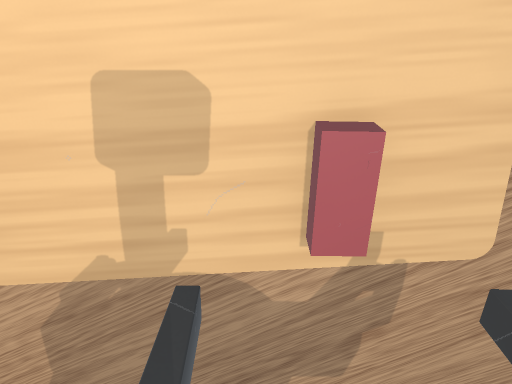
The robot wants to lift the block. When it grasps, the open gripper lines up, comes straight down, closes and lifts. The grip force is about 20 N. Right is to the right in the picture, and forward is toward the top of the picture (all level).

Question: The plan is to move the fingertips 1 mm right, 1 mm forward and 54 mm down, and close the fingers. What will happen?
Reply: It's held firmly, and lifts cleanly.
